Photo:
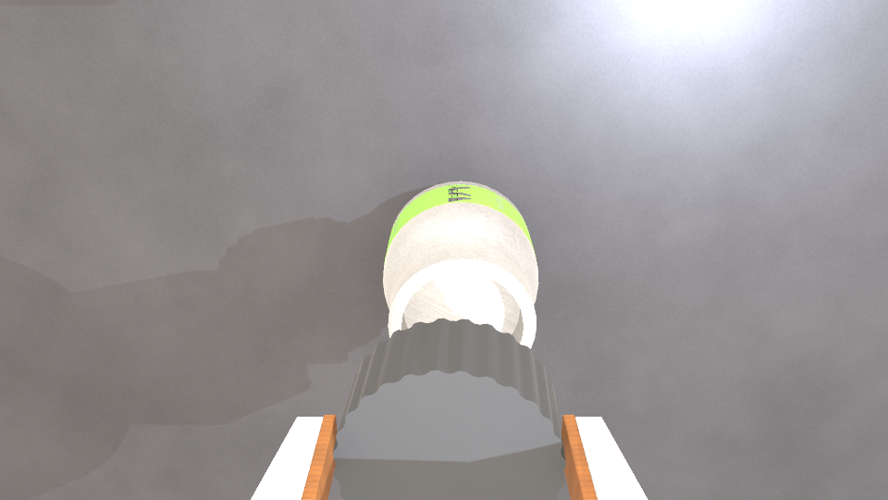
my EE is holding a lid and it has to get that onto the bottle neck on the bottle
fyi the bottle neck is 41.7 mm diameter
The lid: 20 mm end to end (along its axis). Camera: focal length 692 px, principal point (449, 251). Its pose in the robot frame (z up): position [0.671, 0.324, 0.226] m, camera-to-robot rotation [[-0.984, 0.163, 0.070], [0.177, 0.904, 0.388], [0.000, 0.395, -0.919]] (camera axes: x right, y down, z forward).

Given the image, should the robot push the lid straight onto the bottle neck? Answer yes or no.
No. Tilt the lid's rear end 3 degrees right, pivoting on its leading end. Shift the lid 3 mm right. Then push it straight on.
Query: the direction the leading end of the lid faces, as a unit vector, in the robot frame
[-0.05, 0.01, -1.00]
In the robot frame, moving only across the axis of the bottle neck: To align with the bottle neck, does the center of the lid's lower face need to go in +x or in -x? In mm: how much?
-x, 3 mm
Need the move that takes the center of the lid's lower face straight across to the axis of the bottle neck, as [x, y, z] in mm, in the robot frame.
[-2.9, 0.5, 0.0]
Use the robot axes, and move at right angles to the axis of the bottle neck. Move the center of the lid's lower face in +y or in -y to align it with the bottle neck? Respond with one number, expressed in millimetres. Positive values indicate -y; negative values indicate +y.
-1
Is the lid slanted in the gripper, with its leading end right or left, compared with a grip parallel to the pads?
Right
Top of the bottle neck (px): (462, 328)
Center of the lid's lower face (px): (452, 408)
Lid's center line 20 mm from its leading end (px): (448, 468)
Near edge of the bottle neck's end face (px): (461, 263)
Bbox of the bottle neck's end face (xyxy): [391, 263, 533, 388]
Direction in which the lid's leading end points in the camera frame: [0.05, -0.40, 0.92]
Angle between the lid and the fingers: 3 degrees
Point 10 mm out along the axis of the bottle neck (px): (463, 346)
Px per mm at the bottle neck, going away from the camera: 3.1
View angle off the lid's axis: 36 degrees
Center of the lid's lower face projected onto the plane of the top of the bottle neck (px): (452, 328)
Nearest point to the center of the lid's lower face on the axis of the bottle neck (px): (465, 408)
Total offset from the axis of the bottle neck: 3 mm
